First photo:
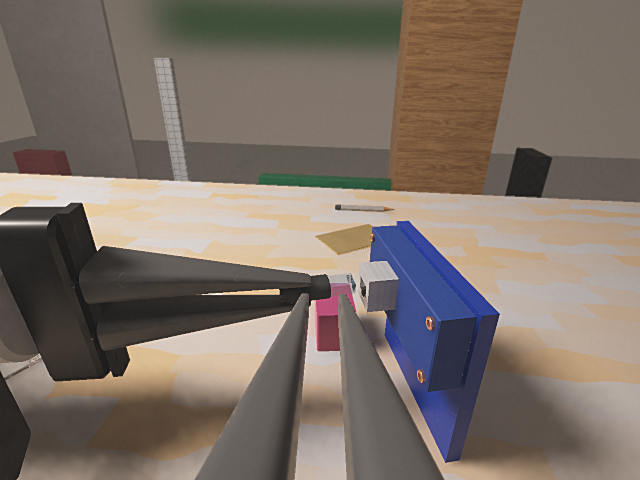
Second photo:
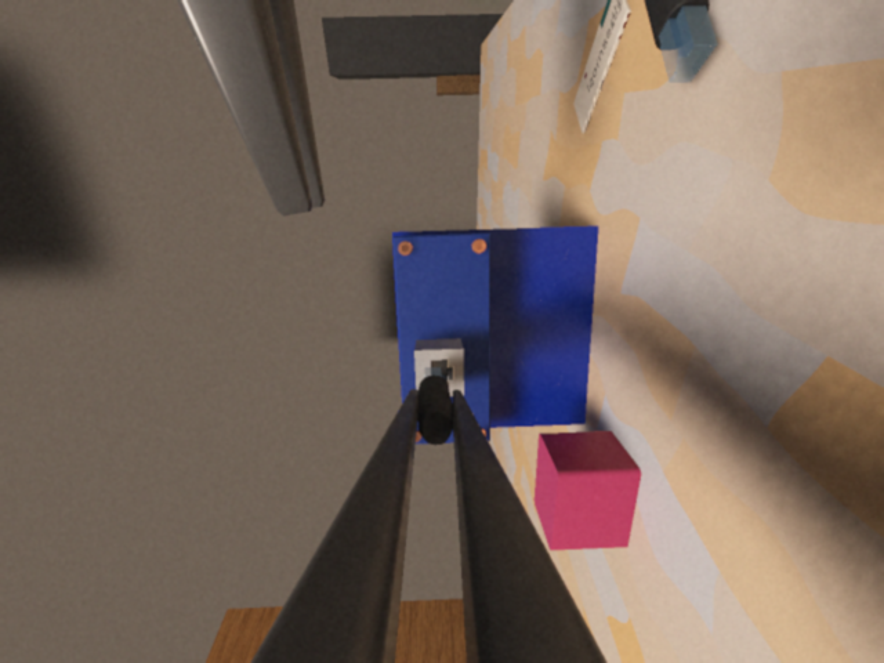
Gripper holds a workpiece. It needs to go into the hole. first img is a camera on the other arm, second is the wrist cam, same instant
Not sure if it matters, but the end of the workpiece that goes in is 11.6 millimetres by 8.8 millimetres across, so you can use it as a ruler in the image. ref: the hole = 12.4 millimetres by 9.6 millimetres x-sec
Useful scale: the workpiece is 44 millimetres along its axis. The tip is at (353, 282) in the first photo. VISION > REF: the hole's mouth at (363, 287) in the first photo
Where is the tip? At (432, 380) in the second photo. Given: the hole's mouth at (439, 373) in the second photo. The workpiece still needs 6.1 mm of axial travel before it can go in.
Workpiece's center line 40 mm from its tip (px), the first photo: (285, 291)
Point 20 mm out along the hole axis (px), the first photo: (330, 289)
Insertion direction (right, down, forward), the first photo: [0.98, -0.06, 0.17]
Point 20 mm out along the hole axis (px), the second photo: (440, 391)
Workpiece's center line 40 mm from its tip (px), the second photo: (436, 423)
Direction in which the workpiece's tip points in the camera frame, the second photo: [-0.05, -0.22, 0.97]
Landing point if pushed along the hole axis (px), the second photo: (432, 375)
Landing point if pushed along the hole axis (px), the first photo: (363, 282)
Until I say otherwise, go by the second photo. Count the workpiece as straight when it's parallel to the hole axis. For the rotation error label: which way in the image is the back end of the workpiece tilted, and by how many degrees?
Right, 2°
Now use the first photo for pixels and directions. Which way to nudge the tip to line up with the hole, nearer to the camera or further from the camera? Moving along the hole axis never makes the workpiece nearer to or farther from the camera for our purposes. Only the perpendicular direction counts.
Further
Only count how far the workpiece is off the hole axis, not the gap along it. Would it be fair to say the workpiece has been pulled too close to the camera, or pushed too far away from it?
pulled
